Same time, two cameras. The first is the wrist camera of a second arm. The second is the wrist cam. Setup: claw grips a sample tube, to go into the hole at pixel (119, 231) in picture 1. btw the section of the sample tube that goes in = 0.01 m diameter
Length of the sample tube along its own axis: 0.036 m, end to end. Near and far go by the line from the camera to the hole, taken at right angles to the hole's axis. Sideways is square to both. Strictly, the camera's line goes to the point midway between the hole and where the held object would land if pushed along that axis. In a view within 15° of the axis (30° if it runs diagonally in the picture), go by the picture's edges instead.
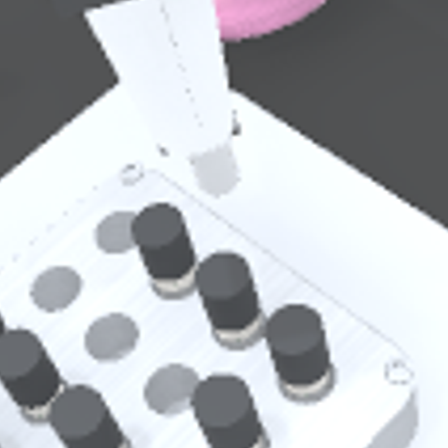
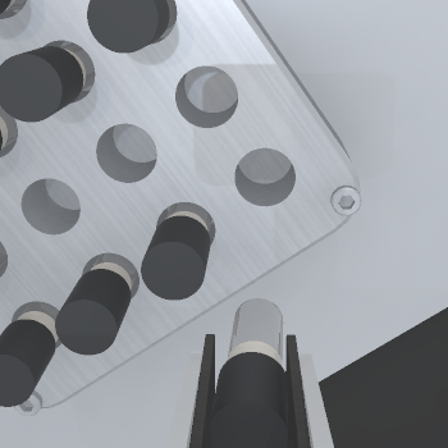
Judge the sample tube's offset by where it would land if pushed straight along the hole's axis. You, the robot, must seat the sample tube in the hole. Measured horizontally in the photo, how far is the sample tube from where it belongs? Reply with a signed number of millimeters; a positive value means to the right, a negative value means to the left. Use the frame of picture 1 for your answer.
+26.3 mm
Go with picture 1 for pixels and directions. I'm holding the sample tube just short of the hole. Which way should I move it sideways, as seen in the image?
Left.
